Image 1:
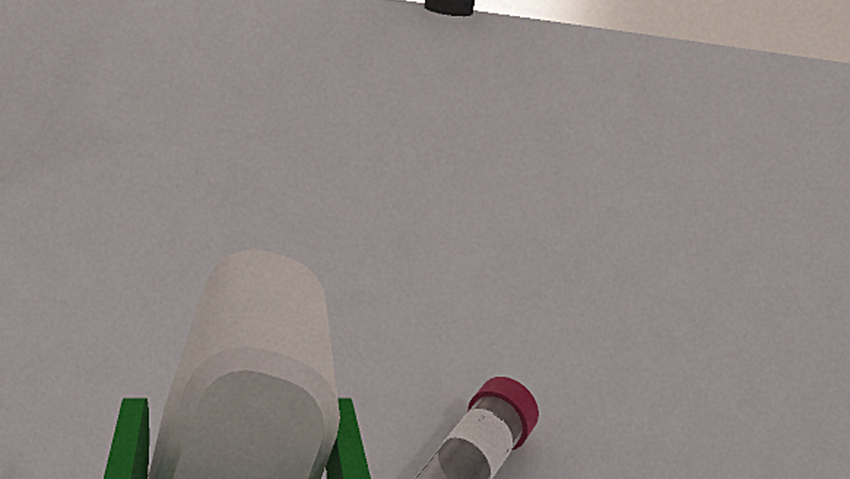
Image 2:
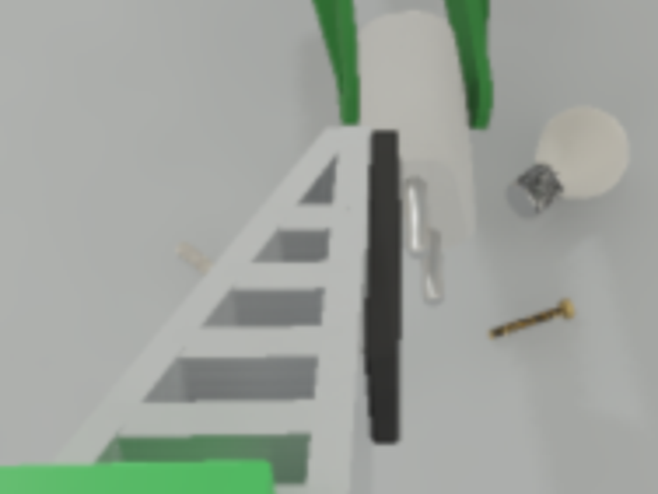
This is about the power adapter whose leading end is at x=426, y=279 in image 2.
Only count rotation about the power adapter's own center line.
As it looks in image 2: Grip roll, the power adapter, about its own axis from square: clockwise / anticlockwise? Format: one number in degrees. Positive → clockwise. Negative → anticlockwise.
-18
